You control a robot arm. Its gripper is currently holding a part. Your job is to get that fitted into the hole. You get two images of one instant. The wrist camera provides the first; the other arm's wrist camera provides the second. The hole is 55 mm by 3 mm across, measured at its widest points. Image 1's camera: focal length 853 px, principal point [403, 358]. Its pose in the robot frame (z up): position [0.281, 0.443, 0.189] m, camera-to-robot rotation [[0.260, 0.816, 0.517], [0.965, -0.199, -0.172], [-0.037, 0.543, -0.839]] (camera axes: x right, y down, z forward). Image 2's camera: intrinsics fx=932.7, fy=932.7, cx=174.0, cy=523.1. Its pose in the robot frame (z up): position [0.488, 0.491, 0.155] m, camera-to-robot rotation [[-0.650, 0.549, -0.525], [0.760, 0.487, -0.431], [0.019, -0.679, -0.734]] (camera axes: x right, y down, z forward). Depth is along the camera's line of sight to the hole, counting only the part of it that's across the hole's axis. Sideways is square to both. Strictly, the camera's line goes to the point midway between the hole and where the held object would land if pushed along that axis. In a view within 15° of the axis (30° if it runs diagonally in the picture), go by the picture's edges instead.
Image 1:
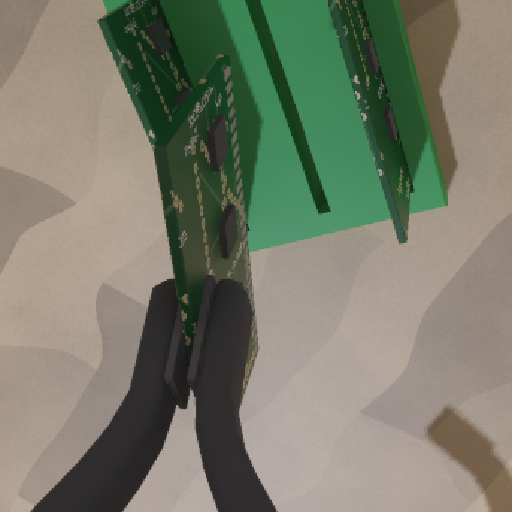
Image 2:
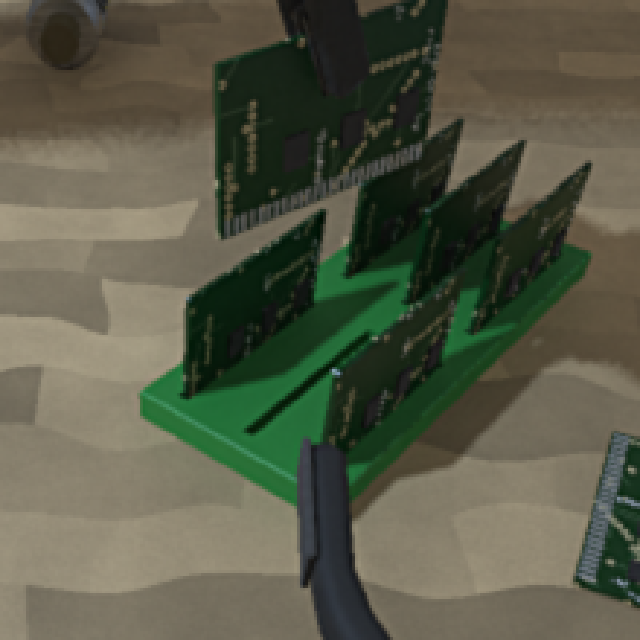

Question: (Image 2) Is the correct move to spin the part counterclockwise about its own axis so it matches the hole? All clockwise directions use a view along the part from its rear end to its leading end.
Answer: yes
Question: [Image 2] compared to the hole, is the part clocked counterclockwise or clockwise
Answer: clockwise
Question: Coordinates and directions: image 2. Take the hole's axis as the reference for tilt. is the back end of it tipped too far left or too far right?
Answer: left
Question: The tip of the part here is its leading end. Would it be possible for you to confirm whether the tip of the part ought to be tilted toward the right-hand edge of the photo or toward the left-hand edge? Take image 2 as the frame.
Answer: It ought to be tilted toward the left-hand edge.
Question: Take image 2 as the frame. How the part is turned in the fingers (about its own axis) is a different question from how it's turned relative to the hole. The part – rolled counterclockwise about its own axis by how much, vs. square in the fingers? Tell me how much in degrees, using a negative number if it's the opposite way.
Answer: -1
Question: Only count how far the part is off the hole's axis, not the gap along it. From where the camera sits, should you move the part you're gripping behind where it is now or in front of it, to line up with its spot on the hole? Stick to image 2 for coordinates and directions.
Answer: Behind
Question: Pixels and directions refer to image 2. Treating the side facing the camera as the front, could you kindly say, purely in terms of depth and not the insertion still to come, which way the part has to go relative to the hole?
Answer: Toward the back
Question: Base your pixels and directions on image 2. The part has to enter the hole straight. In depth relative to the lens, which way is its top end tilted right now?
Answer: Toward the lens
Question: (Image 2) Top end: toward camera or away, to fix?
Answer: away
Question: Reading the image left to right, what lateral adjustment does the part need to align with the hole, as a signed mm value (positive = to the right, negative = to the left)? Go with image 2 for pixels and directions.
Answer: +4 mm
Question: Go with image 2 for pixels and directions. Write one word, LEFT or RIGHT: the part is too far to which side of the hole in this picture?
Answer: LEFT
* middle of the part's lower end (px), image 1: [241, 217]
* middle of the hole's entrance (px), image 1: [285, 96]
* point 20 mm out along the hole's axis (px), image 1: [269, 125]
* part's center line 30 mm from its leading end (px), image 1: [196, 319]
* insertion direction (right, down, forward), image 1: [0.04, -0.54, 0.84]
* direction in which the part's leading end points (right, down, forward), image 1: [0.06, -0.60, 0.80]
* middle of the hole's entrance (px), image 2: [314, 379]
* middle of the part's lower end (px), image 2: [324, 196]
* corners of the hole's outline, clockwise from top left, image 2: [242, 430], [368, 328], [378, 332], [252, 436]
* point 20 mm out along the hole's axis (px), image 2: [325, 311]
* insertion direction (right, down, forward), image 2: [-0.02, 0.68, 0.73]
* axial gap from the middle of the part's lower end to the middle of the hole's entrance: 51 mm
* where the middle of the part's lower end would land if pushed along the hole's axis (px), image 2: [296, 387]
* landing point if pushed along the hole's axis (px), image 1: [287, 122]
